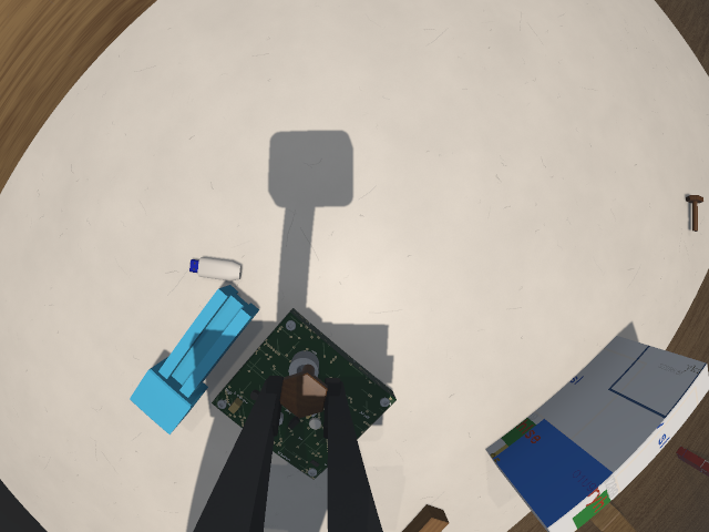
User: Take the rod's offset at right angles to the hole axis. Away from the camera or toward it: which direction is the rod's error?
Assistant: Toward the camera.

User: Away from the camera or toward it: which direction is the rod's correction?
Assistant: Away from the camera.

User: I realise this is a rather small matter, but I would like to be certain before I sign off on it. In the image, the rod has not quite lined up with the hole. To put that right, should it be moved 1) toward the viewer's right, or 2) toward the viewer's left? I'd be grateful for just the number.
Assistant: 2

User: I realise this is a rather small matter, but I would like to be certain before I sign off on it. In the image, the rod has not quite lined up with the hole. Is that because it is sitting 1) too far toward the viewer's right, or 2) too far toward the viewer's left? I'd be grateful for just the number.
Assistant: 1

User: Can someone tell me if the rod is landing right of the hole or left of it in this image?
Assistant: It's landing right of it.
